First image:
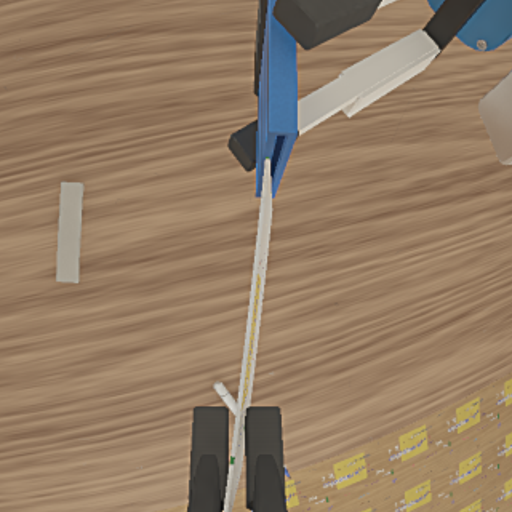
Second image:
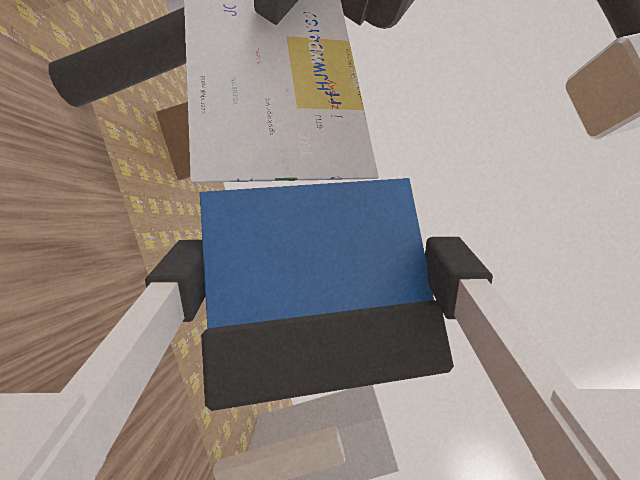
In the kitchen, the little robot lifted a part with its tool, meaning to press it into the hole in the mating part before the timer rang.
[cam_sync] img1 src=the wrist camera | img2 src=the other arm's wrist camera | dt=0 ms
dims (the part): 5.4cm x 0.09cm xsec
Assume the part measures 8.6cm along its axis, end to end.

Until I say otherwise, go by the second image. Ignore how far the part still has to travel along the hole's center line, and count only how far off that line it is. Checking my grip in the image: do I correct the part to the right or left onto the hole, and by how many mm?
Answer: Right, 4.7 mm
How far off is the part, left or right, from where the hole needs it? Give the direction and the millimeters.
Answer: 4.7 mm left
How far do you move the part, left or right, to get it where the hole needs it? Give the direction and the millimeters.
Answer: 4.7 mm right
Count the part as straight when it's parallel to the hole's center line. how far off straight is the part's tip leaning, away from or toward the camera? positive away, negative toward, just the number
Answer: -5°
